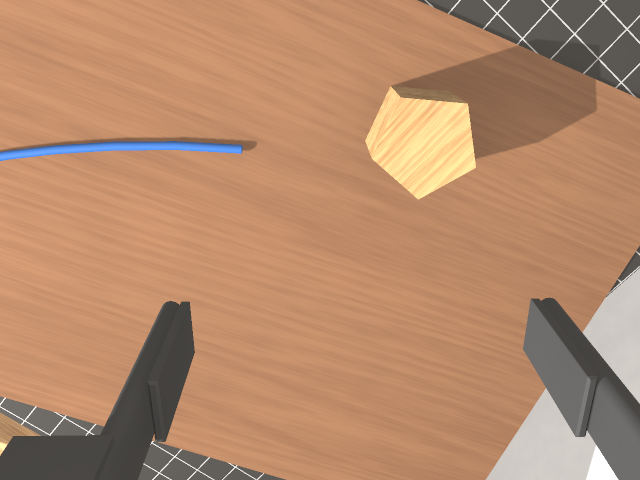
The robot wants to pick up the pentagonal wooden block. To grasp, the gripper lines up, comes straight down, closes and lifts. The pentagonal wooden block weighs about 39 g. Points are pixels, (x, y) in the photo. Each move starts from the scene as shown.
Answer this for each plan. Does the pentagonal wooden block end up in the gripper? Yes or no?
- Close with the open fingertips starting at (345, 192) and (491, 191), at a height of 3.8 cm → No
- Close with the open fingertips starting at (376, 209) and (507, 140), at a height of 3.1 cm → Yes
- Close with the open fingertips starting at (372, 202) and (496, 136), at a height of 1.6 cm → Yes
